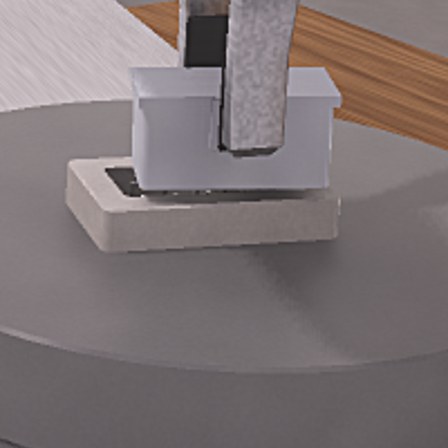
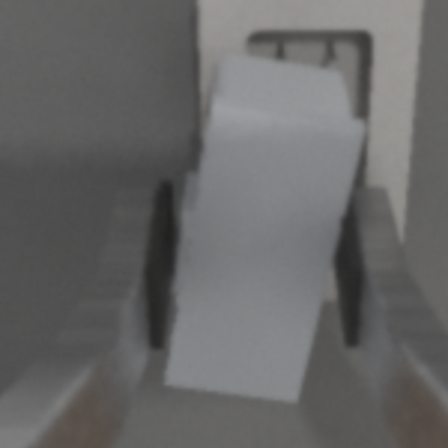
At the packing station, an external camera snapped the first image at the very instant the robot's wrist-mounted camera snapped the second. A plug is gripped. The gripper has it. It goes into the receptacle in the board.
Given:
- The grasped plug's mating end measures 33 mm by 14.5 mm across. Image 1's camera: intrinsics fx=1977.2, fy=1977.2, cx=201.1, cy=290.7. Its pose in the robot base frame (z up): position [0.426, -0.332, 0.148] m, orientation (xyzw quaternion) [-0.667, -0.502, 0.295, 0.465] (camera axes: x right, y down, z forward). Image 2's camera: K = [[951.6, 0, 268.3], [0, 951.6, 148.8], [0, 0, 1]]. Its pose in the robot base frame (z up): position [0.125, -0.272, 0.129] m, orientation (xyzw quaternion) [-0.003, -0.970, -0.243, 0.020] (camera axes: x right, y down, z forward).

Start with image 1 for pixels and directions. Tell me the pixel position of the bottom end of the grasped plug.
[228, 174]

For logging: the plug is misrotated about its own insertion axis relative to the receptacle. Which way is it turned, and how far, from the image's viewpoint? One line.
clockwise 10 degrees

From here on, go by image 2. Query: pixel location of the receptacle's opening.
[307, 158]

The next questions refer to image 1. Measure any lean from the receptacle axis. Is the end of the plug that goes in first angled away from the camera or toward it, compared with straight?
away

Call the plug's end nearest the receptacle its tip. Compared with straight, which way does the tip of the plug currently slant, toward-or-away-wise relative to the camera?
Away from the camera

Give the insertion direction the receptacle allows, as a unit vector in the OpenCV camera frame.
[-0.07, 0.92, 0.39]

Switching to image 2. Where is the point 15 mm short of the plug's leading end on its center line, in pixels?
[258, 254]

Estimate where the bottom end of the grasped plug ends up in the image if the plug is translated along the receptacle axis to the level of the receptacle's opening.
[256, 175]

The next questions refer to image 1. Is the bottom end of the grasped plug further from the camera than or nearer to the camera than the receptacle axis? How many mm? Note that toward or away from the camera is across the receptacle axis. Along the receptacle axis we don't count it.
nearer, 4.9 mm

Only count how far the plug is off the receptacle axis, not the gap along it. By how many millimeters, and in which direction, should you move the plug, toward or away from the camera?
4.9 mm away from the camera

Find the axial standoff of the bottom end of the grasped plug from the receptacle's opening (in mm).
2.9 mm

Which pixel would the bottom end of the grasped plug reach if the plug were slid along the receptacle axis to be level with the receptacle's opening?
[227, 189]

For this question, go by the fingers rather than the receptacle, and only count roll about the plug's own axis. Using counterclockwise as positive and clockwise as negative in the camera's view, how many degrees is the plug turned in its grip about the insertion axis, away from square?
-10°

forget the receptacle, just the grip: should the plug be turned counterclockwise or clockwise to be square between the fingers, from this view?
counterclockwise

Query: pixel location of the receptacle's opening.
[203, 178]

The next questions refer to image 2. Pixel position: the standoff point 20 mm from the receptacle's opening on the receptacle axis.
[321, 250]

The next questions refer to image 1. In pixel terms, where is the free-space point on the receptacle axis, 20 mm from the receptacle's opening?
[211, 70]

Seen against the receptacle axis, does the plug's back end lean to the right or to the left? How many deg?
left, 1 degree

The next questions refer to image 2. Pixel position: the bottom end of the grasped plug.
[257, 187]

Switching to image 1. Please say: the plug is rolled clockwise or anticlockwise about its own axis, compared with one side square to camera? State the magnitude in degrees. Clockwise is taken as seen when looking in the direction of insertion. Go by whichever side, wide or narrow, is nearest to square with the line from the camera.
anticlockwise, 10 degrees

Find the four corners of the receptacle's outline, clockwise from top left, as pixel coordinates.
[102, 167], [275, 160], [305, 188], [125, 197]
